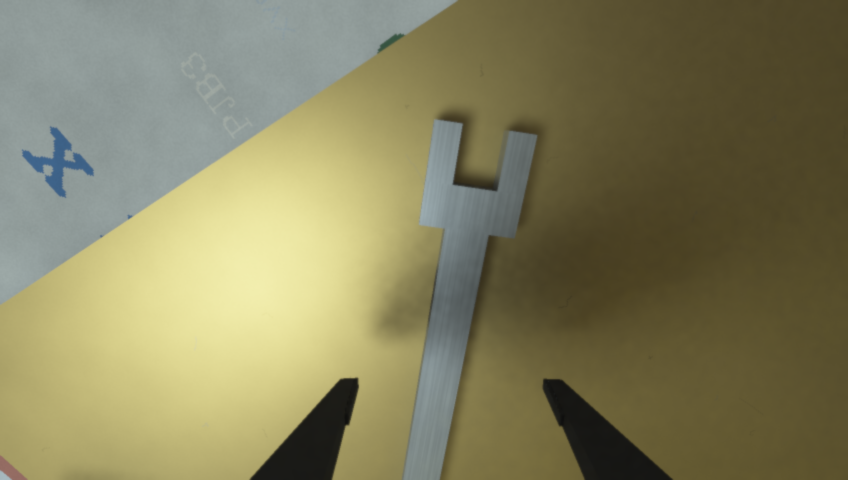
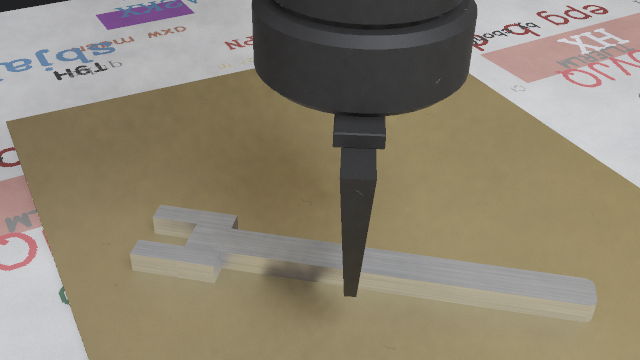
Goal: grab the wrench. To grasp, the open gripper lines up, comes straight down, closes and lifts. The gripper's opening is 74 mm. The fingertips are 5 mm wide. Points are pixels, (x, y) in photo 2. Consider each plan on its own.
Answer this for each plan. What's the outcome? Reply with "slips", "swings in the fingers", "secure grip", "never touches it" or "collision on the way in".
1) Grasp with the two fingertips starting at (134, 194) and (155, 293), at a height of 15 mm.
never touches it
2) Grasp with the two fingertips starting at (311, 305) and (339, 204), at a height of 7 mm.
secure grip
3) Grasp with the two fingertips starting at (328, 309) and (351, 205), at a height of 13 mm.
never touches it
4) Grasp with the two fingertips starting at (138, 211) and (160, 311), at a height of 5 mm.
swings in the fingers
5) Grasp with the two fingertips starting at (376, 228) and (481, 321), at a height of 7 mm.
swings in the fingers
